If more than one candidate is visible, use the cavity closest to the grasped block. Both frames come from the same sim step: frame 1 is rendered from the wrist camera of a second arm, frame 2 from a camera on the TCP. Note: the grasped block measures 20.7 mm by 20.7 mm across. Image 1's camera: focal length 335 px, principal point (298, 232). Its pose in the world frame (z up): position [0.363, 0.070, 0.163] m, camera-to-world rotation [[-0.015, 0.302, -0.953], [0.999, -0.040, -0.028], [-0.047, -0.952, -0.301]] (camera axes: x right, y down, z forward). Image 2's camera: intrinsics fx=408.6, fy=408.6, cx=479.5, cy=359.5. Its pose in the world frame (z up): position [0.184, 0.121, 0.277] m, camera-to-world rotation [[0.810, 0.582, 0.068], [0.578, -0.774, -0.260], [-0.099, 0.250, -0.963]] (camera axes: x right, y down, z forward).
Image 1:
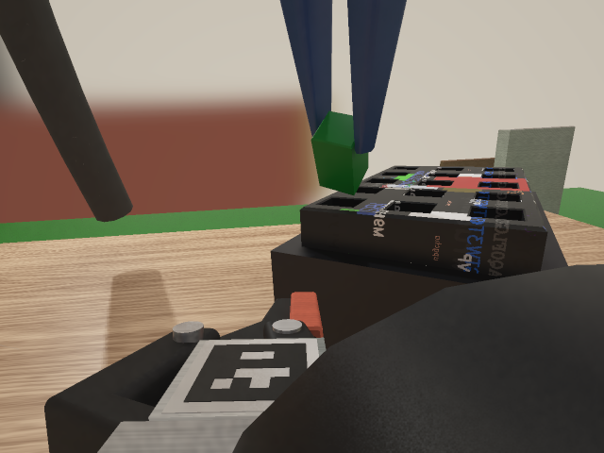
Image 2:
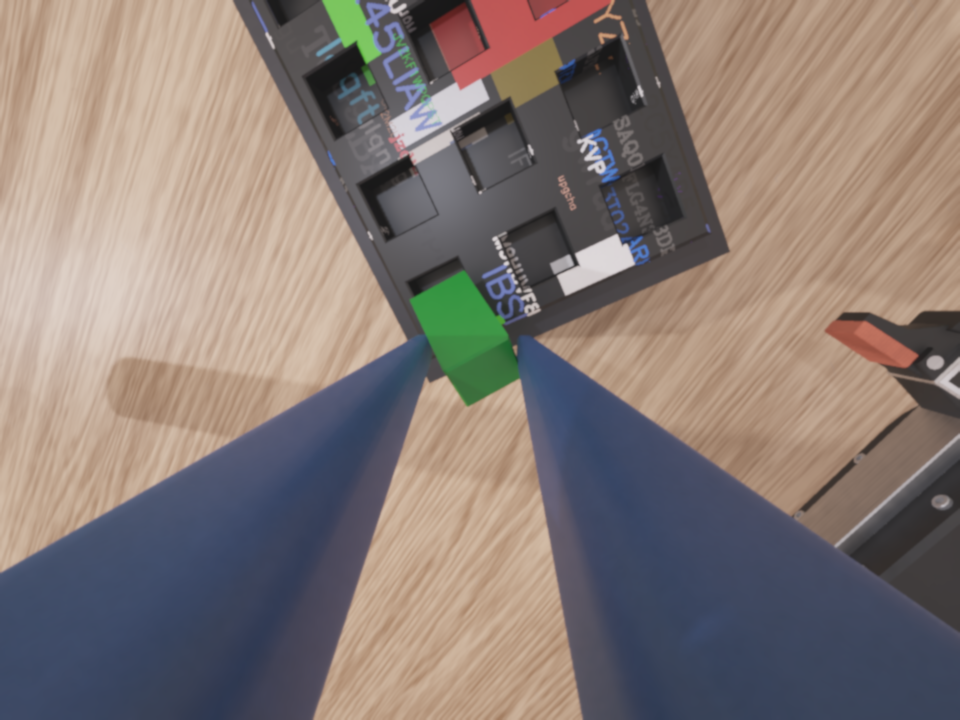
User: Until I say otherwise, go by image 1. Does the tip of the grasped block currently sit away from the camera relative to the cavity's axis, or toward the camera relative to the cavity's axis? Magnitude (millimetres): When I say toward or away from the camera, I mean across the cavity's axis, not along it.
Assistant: toward, 4 mm

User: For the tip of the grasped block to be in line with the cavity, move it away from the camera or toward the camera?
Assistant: away

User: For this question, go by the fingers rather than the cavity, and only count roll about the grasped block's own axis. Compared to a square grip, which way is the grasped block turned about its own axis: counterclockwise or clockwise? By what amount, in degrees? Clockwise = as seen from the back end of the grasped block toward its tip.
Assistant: counterclockwise, 18°

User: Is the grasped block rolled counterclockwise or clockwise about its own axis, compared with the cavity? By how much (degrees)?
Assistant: clockwise, 2°
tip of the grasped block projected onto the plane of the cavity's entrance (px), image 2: (453, 300)
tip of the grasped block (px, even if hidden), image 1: (344, 177)
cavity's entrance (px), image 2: (444, 296)

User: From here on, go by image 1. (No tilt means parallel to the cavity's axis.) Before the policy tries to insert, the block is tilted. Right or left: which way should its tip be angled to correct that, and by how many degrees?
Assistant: Left, 3 degrees

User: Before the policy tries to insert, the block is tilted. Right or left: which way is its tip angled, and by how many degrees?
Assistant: Right, 3 degrees
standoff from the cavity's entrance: 14 mm
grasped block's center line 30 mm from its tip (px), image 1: (340, 137)
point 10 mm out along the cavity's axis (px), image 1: (341, 184)
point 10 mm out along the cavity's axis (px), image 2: (439, 299)

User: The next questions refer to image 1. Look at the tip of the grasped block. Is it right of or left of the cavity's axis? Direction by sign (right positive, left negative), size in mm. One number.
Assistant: 1

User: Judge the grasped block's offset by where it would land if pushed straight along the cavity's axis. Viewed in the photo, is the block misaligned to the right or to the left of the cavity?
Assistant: Right
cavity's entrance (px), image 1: (341, 201)
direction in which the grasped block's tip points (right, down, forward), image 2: [-0.38, -0.66, 0.65]
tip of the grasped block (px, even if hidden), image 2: (447, 304)
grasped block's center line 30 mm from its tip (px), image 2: (479, 361)

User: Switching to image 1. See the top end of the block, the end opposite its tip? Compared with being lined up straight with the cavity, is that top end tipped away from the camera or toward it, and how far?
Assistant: Toward the camera, 41 degrees.
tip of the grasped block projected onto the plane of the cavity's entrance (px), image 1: (344, 202)
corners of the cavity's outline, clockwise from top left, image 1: (316, 204), (332, 196), (366, 198), (352, 207)
